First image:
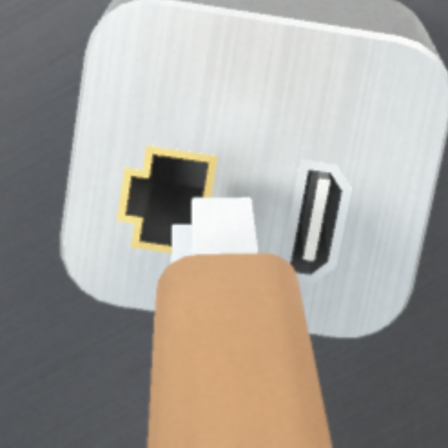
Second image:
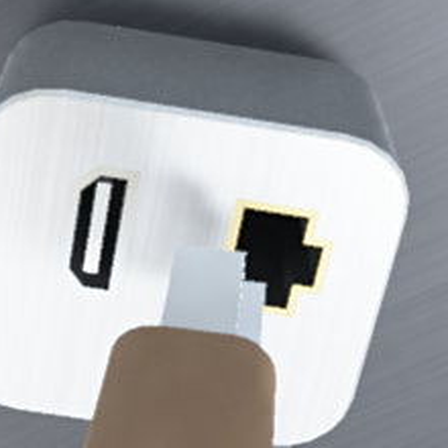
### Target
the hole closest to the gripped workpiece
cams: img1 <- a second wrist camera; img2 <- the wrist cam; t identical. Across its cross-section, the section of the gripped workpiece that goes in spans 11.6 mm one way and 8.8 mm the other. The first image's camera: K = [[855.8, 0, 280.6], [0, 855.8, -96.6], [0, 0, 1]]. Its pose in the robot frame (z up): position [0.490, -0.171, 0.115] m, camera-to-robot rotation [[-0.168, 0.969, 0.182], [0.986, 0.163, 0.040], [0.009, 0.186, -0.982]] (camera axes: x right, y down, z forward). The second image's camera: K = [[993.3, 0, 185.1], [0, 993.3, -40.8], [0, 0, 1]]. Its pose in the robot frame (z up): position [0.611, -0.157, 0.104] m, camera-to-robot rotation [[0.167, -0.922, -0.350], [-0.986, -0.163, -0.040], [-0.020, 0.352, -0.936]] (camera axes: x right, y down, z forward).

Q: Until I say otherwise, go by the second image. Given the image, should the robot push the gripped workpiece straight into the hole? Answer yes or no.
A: No. Swing the gripped workpiece's rear end 6° to the right, pivoting on its leading end. Turn it 7° clockwise, as seen from its rear end. Shift the gripped workpiece 6 mm to the right and 1 mm away from the viewer. Then push it straight in.
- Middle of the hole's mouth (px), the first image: (173, 202)
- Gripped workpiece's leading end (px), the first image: (219, 242)
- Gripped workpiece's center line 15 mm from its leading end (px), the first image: (225, 332)
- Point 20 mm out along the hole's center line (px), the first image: (151, 306)
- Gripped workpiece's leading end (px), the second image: (207, 296)
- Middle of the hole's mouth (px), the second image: (265, 259)
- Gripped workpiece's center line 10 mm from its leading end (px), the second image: (196, 369)
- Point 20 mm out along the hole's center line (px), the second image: (278, 406)
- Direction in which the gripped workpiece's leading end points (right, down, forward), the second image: [0.12, -0.33, 0.94]
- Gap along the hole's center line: 7 mm
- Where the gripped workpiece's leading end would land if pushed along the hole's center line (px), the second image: (207, 250)
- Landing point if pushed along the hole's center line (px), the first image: (223, 209)
